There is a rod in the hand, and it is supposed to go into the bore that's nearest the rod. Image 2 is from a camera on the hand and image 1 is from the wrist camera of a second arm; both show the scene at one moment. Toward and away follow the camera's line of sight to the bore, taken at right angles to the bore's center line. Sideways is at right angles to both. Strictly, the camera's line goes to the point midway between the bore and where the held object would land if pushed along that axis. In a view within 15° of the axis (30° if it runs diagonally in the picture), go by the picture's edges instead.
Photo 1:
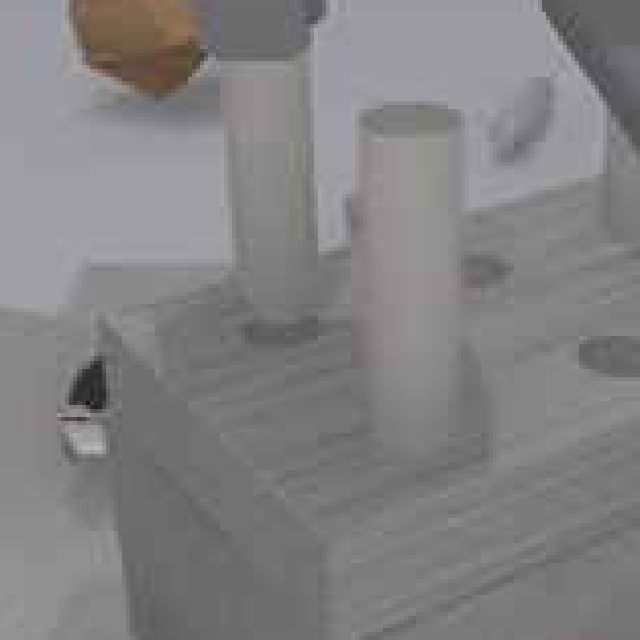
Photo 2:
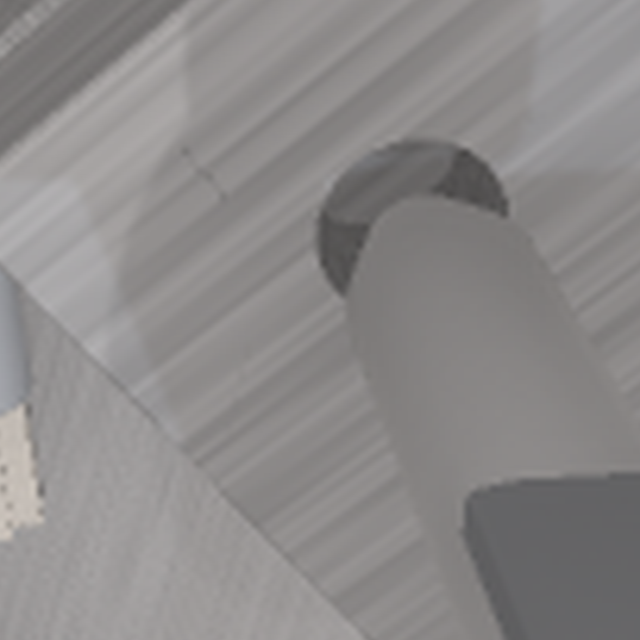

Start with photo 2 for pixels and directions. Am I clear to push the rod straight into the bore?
Yes. It's lined up and straight, so push it straight in.

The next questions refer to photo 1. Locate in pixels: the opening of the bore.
(281, 328)

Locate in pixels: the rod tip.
(280, 313)

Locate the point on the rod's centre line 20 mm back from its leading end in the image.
(272, 193)

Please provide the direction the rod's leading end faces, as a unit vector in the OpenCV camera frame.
[0.03, 0.87, 0.48]

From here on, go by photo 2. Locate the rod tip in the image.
(422, 248)

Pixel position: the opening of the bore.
(412, 231)

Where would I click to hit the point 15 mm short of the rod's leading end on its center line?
(472, 355)

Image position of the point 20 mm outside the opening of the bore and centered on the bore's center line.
(479, 372)

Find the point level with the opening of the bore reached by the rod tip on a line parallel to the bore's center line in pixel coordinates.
(413, 231)

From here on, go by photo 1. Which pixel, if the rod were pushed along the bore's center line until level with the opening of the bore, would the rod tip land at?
(281, 328)
